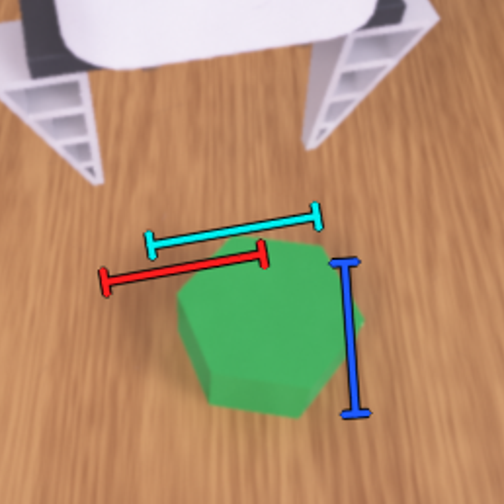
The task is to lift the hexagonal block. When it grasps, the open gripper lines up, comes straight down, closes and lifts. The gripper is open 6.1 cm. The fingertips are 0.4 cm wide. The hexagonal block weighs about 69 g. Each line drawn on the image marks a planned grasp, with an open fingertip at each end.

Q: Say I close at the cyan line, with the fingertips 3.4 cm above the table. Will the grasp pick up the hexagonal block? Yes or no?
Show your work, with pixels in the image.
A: Open fingertips: (150, 245) and (316, 216)
Way in: clear.
Between the pads: nothing. They close 0.6 cm short of it.
Answer: No
